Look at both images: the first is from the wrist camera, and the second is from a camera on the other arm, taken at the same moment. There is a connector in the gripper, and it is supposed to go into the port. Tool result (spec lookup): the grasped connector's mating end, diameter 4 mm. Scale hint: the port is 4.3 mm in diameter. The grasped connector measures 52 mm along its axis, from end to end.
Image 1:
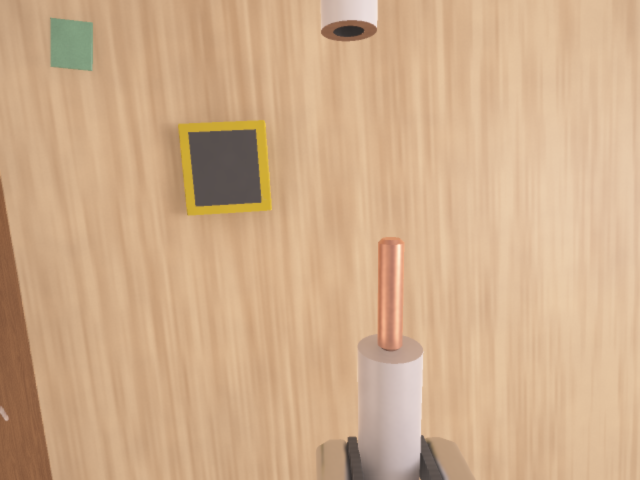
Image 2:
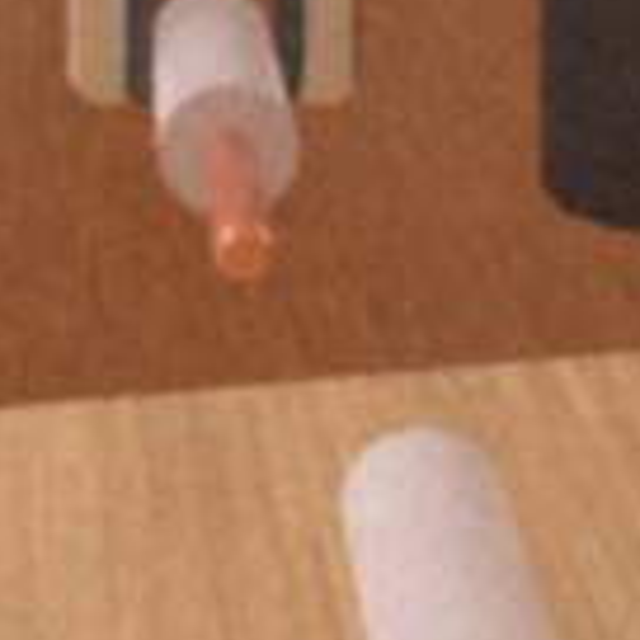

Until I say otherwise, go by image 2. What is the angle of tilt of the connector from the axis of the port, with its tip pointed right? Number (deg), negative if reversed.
0.7
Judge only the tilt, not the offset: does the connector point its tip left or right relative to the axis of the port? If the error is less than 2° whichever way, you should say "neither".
neither
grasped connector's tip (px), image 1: (391, 238)
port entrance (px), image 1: (348, 31)
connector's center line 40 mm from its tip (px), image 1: (388, 464)
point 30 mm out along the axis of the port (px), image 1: (348, 245)
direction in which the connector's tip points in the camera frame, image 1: [-0.02, -0.98, -0.18]
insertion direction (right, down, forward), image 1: [-0.01, -0.98, -0.18]
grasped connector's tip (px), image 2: (245, 253)
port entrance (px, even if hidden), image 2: (420, 500)
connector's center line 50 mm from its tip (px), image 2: (207, 23)
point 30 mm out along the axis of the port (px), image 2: (348, 239)
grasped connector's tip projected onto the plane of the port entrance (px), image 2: (281, 512)
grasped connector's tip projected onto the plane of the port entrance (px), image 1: (396, 32)
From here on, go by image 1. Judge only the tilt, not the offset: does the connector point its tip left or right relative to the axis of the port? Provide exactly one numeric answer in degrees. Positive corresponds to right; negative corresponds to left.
-0.7
